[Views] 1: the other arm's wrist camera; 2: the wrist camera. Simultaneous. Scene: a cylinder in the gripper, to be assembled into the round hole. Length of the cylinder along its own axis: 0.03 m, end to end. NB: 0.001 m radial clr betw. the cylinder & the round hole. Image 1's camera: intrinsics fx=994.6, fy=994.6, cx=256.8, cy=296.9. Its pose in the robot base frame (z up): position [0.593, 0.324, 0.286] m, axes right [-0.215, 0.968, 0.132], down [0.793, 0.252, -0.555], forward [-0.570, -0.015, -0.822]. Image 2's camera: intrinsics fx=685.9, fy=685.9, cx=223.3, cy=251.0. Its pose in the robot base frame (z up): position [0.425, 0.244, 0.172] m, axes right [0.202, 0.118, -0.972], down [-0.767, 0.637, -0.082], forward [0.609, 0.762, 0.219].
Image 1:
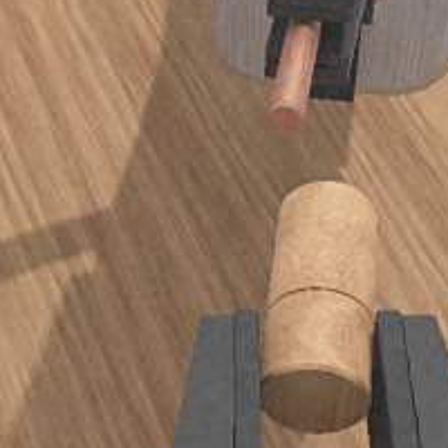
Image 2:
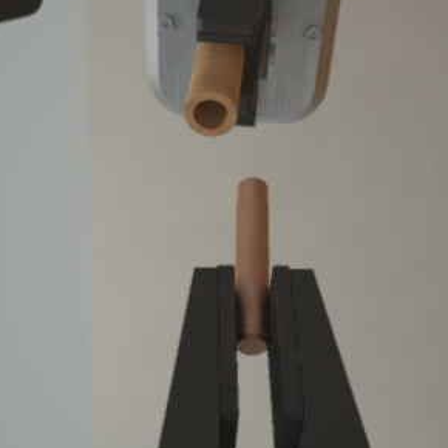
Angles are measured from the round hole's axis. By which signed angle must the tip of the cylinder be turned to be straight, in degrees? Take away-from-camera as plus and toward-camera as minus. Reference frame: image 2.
+2.1°

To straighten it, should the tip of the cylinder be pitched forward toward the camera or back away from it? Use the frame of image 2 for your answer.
The tip should be pitched back away from the camera.

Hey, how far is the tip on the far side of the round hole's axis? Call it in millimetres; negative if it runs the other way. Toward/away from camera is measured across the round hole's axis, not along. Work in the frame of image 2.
-7

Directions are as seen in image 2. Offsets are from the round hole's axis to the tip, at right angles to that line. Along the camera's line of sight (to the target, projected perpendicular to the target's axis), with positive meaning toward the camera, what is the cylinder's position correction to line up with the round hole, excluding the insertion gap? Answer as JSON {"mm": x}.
{"mm": -7}

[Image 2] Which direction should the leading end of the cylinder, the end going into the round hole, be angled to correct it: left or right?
right

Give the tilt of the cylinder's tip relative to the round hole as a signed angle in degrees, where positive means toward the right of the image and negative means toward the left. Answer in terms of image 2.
-3.0°

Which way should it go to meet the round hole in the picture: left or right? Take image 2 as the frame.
Left
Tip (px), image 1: (285, 118)
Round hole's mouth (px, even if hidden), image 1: (327, 218)
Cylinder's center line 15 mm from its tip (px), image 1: (298, 58)
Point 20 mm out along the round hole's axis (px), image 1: (337, 103)
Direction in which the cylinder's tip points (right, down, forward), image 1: [-0.14, 0.69, -0.71]
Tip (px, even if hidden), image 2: (252, 186)
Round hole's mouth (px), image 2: (210, 114)
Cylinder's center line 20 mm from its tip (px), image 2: (252, 285)
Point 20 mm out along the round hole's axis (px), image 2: (199, 180)
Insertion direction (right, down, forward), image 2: [0.08, -0.71, 0.70]
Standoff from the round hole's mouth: 28 mm
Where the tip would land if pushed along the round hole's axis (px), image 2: (260, 88)
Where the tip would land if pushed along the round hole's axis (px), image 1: (264, 274)
